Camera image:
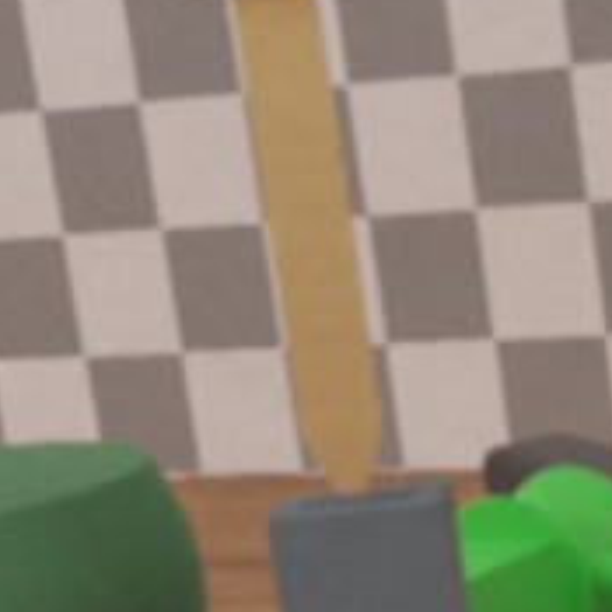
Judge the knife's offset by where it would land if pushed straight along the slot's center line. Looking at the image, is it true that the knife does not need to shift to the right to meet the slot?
No
